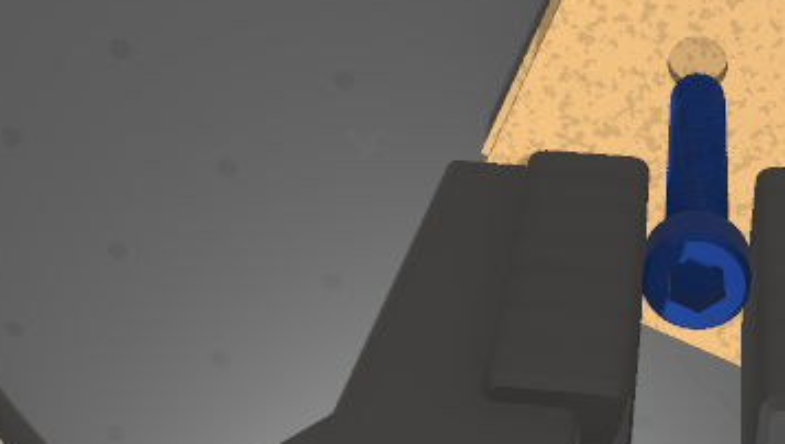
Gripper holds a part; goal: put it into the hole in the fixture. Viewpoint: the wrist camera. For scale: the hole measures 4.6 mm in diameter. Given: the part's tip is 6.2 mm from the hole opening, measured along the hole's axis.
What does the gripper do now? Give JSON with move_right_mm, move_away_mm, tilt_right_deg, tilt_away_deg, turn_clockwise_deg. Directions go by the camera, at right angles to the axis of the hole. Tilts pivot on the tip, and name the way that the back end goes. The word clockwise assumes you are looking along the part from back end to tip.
{"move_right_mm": -0.1, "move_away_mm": -0.1, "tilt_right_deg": 0, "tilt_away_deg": 0, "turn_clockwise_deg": 0}
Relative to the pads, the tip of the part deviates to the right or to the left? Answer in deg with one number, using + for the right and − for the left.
-0.5
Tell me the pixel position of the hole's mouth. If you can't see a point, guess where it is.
[697, 64]
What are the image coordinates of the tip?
[697, 97]
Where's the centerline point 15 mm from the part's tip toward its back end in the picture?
[697, 189]
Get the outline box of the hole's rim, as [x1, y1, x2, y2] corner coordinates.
[667, 36, 728, 92]
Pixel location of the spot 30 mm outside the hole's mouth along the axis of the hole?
[692, 253]
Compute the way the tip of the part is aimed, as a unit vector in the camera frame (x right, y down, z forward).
[0.09, -0.32, 0.94]
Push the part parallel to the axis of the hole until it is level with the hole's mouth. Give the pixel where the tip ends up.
[698, 66]
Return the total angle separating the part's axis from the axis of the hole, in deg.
0.5
